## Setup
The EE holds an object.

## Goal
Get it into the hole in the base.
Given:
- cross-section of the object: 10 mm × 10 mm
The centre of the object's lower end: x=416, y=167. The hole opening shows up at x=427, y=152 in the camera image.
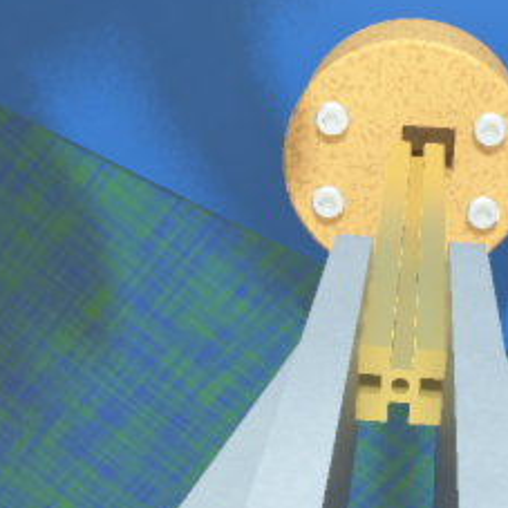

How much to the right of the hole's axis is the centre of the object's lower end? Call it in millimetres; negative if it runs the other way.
-2.0
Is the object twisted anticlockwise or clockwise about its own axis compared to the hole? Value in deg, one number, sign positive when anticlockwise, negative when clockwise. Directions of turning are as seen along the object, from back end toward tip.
0.0
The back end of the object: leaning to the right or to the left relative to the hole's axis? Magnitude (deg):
0.0°
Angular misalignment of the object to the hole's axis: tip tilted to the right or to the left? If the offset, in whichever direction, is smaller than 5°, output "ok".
ok
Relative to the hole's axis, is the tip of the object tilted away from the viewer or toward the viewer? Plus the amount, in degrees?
0.0°
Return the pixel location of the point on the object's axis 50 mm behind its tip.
x=409, y=267
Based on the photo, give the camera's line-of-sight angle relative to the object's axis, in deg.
17.3°
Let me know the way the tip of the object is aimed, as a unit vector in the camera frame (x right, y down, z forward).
[0.06, -0.27, 0.96]
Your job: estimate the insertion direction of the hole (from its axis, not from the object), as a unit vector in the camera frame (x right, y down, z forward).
[0.06, -0.27, 0.96]
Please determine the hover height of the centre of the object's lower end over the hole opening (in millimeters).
11.3 mm
